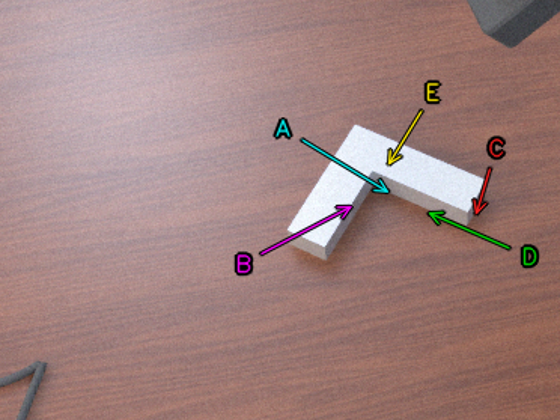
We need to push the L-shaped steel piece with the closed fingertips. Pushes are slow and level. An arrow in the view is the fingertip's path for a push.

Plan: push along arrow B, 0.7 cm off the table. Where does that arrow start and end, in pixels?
From (261, 253) to (350, 207)

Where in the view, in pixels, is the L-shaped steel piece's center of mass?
(379, 187)

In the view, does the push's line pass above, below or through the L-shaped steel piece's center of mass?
Through it

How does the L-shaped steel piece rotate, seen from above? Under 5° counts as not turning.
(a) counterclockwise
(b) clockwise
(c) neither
c
